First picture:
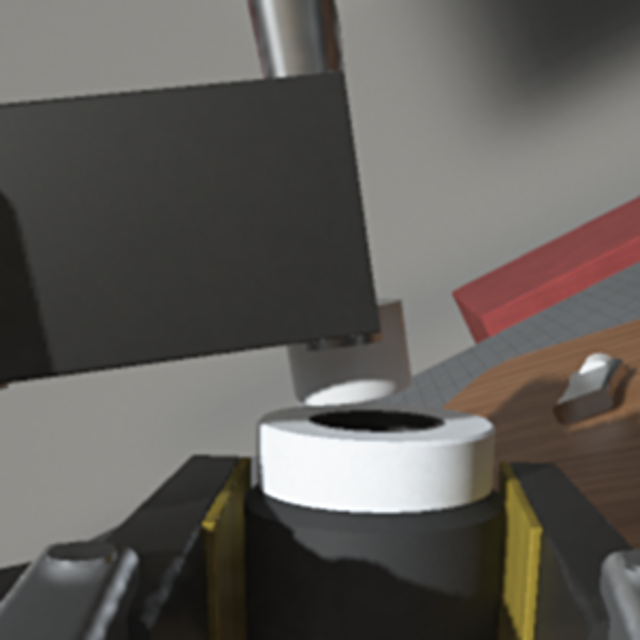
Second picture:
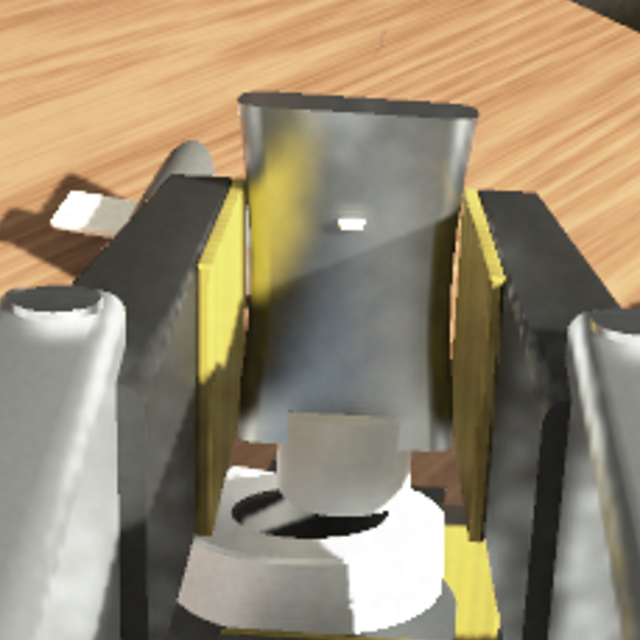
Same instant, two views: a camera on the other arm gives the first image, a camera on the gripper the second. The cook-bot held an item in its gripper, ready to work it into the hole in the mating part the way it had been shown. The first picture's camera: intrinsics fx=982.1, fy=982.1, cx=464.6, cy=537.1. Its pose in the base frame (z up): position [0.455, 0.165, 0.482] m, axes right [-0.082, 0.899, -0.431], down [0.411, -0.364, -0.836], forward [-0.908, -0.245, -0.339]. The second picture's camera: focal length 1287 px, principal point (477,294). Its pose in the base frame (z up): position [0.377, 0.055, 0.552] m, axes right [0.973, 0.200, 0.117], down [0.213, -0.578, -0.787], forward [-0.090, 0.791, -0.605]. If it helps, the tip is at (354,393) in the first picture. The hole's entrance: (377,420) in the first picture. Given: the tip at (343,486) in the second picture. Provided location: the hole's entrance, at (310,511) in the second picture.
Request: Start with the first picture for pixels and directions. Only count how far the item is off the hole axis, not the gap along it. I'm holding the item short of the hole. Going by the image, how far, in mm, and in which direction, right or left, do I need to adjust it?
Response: 2.4 mm, right

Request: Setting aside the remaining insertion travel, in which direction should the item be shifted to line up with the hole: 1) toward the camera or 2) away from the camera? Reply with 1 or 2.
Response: 2

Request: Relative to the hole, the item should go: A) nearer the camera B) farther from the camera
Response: B

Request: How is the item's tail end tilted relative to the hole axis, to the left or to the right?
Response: Left

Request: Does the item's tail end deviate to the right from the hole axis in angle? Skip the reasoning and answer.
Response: No

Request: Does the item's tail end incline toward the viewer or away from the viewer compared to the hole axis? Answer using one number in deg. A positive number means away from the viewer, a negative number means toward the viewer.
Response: -1

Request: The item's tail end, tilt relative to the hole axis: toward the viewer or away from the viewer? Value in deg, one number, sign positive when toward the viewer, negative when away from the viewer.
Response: +1
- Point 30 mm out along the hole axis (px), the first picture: (382,116)
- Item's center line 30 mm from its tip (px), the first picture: (306,74)
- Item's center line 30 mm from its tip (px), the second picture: (356,163)
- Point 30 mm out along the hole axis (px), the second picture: (321,189)
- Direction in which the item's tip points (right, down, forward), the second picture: [-0.07, 0.95, 0.31]
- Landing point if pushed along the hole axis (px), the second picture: (342,521)
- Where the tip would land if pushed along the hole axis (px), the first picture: (354,424)

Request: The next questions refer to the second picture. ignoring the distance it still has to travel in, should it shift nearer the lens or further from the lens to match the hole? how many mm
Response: further from the lens, 2.6 mm

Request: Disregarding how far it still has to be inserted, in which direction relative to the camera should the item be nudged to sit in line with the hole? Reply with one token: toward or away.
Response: away

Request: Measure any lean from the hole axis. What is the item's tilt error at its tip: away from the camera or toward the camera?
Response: The tip is off by 9° away from the camera.

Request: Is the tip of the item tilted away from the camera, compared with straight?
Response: Yes
